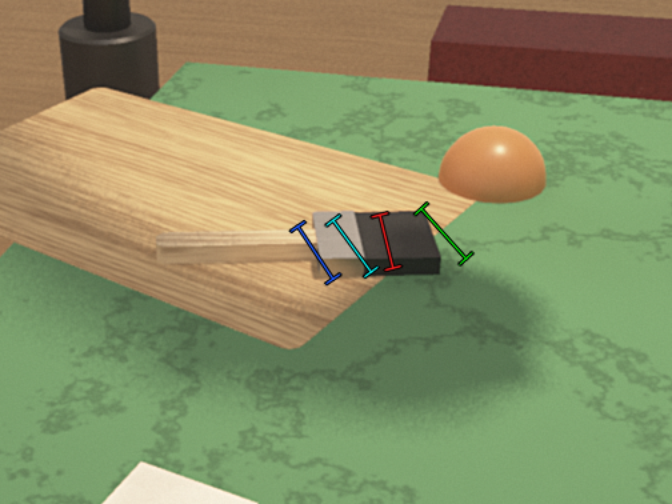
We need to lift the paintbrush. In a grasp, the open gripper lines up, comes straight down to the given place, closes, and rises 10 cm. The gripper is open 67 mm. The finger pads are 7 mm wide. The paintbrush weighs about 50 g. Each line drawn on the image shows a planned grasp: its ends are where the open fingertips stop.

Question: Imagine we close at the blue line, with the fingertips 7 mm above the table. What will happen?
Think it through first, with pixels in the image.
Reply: Open fingertips: [297, 226] and [333, 279]
Way in: clear.
The fingers overlap it by 6 mm from their tips.
Width at the pads: 41 mm
Once gripped, the pads press on it about 15° from head-on.
Weight: about 50 g
Center of mass: [326, 243], 14 mm horizontally from the middle of where it's gripped
The pads can hold that.
Answer: It's held firmly, and lifts cleanly.
